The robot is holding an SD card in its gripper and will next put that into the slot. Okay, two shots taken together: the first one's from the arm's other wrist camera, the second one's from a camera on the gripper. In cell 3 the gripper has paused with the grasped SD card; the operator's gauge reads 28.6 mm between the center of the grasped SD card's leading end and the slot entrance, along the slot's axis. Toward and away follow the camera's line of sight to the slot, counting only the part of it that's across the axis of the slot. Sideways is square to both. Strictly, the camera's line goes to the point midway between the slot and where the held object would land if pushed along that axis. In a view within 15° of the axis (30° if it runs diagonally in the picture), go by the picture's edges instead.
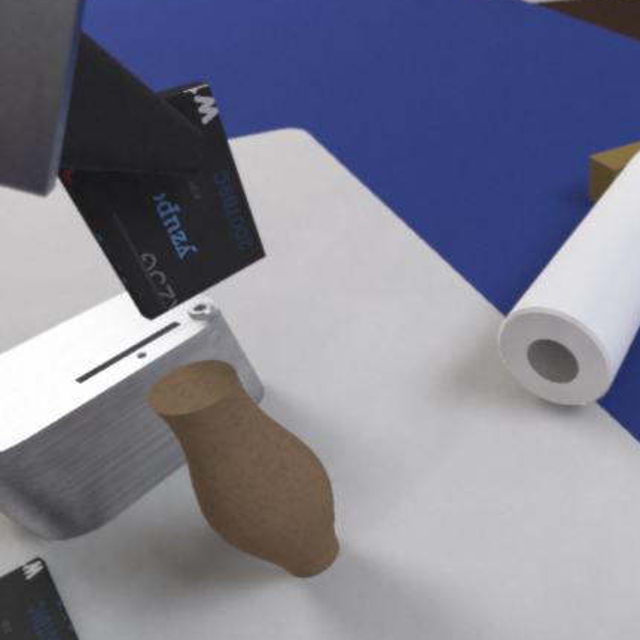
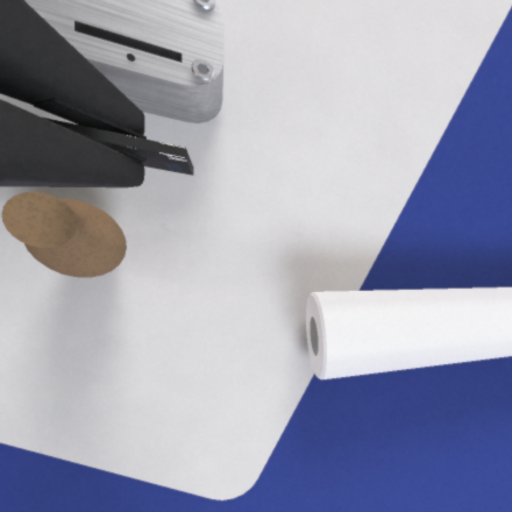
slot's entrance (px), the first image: (130, 350)
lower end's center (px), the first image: (209, 284)
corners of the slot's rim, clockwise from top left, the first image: (72, 380), (174, 321), (182, 324), (80, 384)
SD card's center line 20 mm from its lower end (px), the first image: (163, 183)
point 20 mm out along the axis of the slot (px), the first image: (75, 278)
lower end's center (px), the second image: (134, 160)
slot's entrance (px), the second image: (131, 42)
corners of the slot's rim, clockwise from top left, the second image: (74, 20), (182, 53), (182, 62), (74, 30)
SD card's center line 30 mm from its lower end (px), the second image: (108, 138)
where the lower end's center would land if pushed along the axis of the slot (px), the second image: (151, 189)
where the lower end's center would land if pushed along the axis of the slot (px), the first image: (271, 393)
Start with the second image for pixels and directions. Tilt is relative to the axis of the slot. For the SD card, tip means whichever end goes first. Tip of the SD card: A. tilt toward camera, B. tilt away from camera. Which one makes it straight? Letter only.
A
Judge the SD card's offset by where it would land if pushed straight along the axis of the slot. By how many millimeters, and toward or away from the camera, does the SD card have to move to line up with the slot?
40.2 mm away from the camera.
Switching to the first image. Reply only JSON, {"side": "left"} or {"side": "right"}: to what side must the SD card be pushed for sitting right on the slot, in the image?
{"side": "left"}
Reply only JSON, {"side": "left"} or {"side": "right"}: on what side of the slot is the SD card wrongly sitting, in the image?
{"side": "right"}
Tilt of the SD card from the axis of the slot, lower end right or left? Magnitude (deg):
left, 3.5 deg
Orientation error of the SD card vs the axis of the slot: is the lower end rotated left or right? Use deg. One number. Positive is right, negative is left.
-3.5
